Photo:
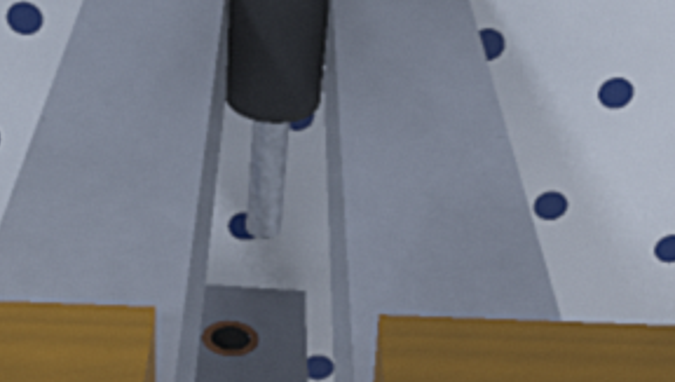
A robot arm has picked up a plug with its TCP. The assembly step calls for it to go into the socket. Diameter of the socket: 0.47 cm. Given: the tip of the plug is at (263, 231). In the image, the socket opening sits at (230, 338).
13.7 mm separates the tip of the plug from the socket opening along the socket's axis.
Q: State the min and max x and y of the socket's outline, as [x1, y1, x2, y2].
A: [210, 325, 250, 351]
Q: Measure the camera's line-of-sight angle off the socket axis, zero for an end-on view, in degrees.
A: 52.2°
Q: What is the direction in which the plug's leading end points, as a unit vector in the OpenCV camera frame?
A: [-0.06, 0.86, 0.50]
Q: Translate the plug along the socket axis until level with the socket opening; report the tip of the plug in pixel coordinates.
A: (255, 328)
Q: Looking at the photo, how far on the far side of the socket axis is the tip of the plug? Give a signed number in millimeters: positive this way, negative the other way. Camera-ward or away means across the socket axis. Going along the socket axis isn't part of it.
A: 2
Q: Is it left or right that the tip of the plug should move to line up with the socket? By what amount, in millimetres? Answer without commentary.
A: left, 3 mm
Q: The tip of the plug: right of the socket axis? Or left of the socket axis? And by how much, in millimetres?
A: right, 3 mm
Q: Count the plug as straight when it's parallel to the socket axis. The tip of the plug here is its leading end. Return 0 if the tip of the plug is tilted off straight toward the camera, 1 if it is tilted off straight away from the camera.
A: 1
